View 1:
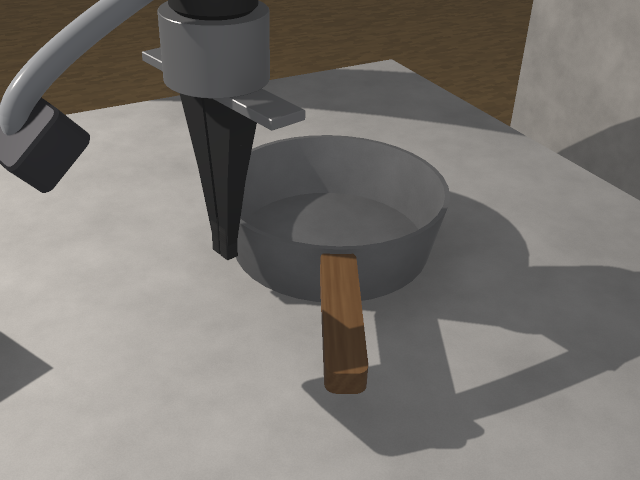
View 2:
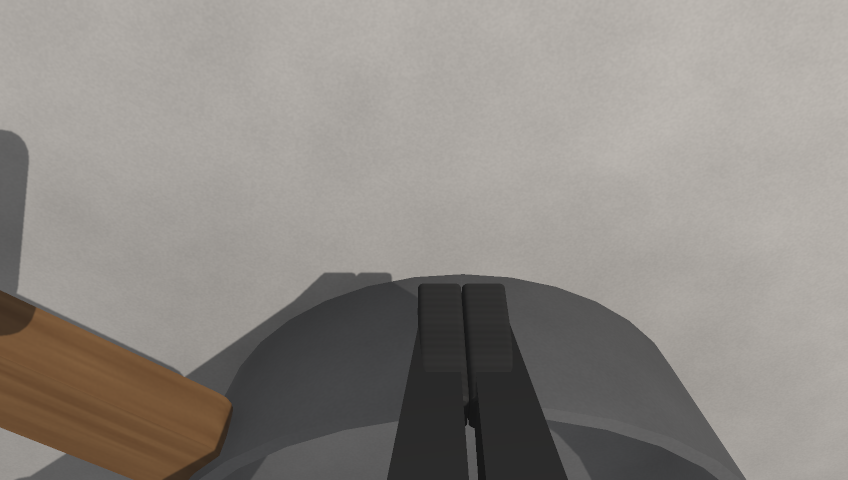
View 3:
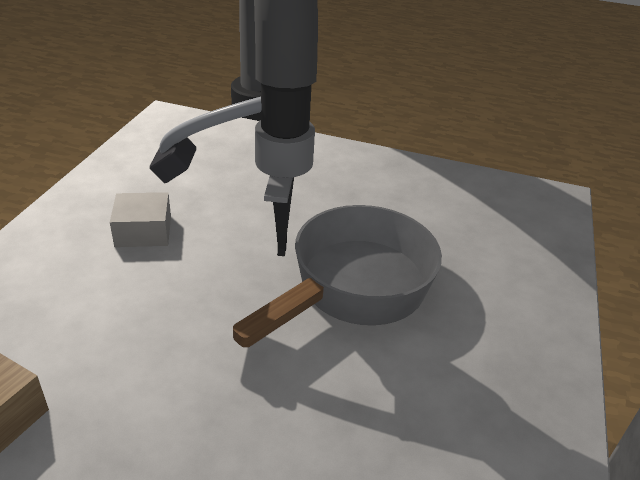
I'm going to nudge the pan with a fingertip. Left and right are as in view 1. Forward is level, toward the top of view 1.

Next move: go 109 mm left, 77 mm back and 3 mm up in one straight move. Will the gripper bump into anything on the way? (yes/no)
no
